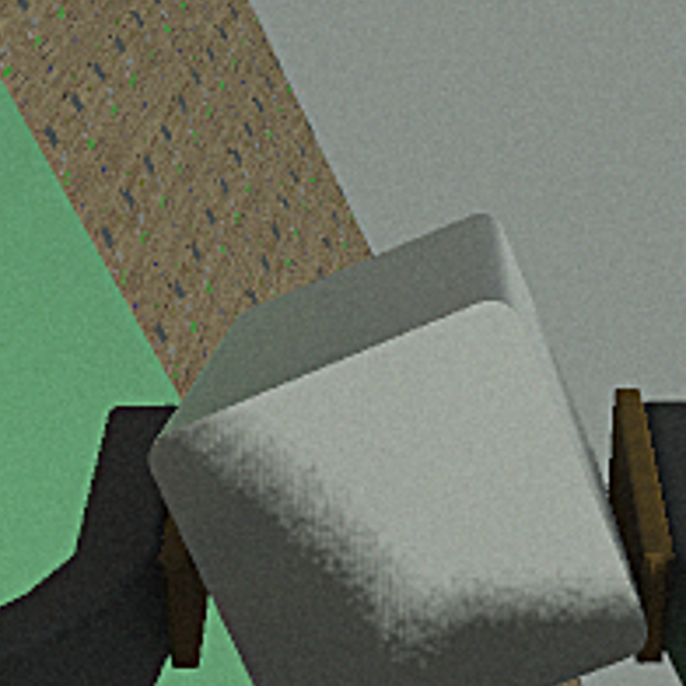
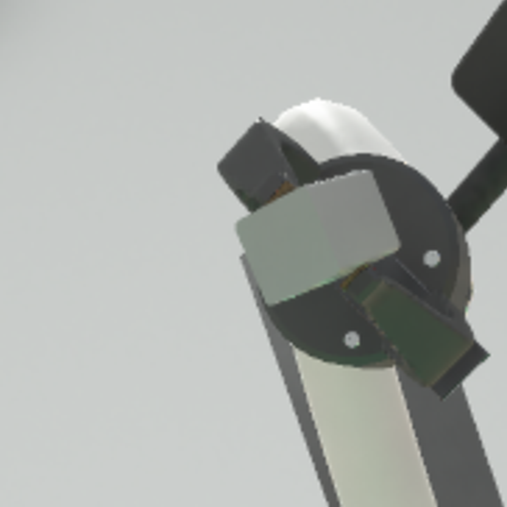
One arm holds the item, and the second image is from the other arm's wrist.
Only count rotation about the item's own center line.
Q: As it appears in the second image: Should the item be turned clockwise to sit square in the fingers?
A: no
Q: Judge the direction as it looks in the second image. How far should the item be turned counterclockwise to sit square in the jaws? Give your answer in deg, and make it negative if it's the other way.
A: 23
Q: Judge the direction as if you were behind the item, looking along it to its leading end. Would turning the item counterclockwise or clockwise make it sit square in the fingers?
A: clockwise
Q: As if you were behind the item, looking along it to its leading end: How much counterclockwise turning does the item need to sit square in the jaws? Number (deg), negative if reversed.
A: -23
